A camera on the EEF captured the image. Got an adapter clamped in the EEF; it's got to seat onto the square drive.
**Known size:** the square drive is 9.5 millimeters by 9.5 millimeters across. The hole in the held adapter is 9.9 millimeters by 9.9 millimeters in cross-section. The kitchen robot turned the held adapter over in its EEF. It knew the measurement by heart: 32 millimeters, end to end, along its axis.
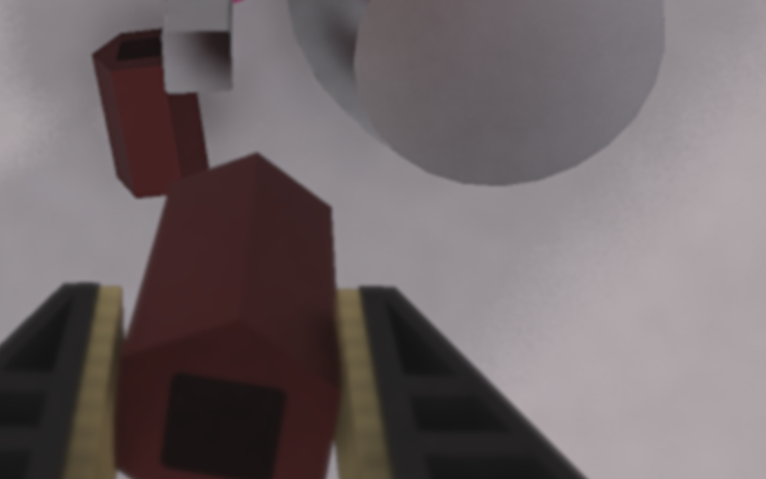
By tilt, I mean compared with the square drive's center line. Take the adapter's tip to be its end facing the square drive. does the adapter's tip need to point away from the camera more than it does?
no
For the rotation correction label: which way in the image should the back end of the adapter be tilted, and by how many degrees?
Right, 4°
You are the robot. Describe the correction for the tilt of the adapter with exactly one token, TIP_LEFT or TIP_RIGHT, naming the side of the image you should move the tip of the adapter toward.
TIP_LEFT
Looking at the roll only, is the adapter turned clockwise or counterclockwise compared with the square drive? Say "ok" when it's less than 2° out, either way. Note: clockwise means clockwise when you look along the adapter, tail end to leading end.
clockwise
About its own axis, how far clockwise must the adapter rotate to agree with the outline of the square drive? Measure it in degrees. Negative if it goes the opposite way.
-9
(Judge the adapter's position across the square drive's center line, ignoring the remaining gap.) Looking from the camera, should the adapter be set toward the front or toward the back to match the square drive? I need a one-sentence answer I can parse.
It should be set toward the front.
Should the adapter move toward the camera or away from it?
toward
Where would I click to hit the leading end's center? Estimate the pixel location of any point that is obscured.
[244, 234]
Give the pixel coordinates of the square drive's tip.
[197, 62]
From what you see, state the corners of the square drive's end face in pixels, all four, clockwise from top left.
[161, 32], [230, 30], [232, 91], [165, 93]
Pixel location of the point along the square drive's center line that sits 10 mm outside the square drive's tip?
[194, 97]
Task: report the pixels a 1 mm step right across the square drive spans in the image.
7.2
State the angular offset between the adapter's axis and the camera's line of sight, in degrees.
30°
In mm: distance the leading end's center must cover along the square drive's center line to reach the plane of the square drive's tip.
26.4 mm
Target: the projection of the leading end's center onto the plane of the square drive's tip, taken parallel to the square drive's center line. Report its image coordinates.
[243, 119]
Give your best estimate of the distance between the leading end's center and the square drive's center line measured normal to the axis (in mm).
11.2 mm
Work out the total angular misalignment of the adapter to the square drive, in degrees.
8°
